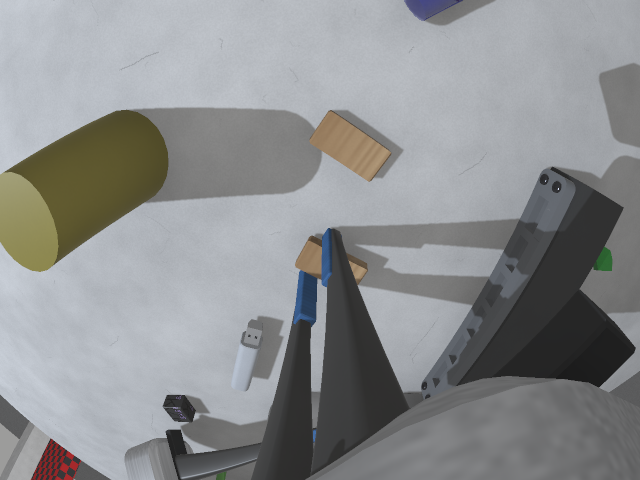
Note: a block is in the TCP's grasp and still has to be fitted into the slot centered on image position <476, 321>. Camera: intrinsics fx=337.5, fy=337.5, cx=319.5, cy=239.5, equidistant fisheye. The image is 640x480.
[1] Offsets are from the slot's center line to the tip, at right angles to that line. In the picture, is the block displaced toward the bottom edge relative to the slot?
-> No
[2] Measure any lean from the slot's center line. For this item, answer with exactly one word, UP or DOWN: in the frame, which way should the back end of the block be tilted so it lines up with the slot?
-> DOWN
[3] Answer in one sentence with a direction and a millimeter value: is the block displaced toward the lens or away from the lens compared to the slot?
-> It is displaced 1.7 mm toward the lens.
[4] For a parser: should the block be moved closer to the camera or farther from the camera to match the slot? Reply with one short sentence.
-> It should be moved farther from the camera.
